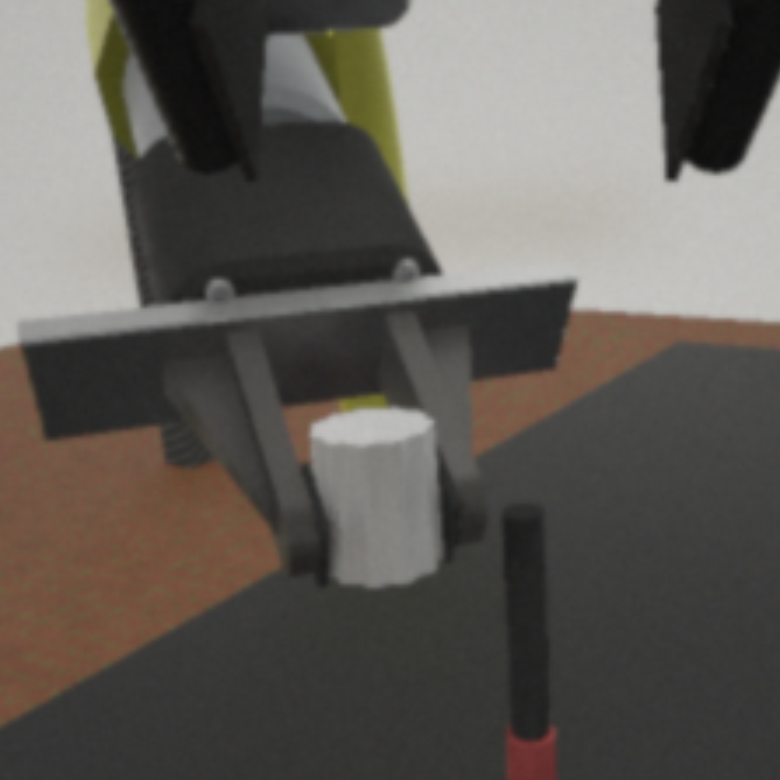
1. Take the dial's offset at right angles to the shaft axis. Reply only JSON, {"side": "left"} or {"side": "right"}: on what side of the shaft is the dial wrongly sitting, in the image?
{"side": "left"}

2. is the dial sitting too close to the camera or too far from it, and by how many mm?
too close to the camera, 20.7 mm
